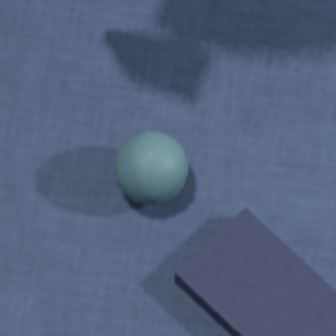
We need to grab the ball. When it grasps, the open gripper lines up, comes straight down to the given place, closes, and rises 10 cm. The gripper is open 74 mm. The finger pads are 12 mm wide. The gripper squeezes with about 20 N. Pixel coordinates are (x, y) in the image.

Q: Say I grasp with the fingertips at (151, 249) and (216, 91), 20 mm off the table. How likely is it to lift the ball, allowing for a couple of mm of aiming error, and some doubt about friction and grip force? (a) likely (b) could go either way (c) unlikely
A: b
